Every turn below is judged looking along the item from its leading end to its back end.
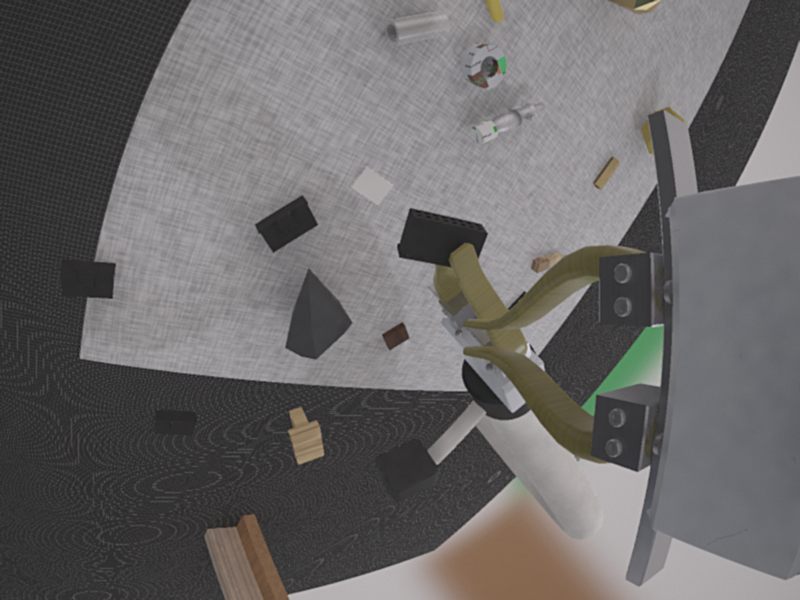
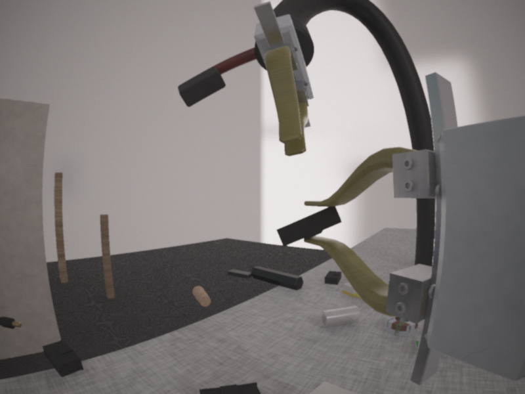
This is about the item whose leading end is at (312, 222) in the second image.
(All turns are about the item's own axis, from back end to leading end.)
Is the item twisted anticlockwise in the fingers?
No

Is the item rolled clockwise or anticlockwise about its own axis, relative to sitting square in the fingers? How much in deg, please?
24° clockwise
